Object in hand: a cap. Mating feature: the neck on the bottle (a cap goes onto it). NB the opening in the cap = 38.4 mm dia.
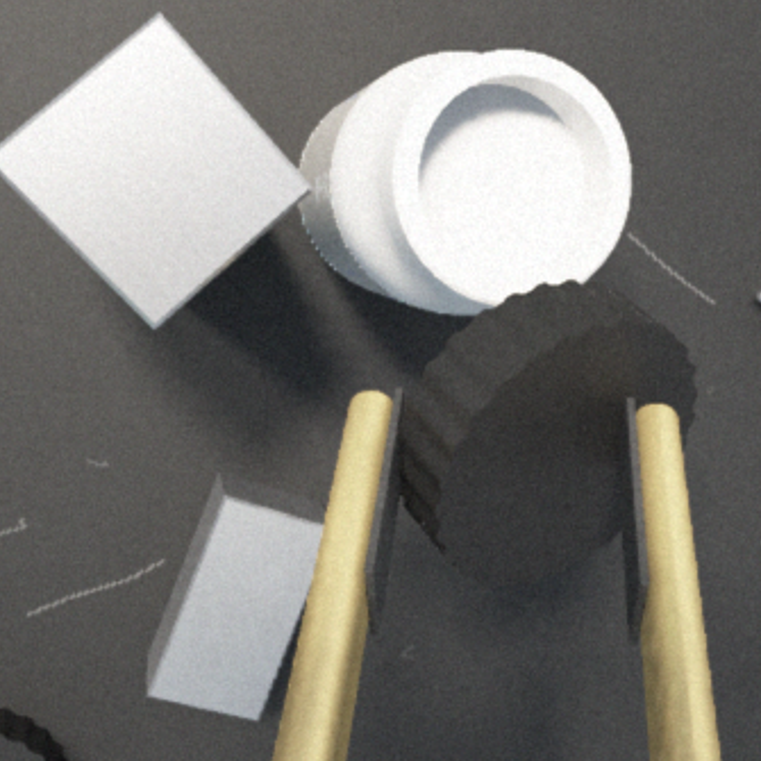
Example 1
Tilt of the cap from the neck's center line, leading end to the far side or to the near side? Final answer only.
Near side

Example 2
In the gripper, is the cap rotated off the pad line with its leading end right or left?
Left
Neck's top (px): [518, 181]
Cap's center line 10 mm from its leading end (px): [567, 454]
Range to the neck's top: 15.6 cm
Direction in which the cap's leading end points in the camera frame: [-0.56, -0.53, 0.64]
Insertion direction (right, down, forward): [-0.33, -0.17, 0.93]
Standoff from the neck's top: 11.8 mm
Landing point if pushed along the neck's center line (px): [501, 401]
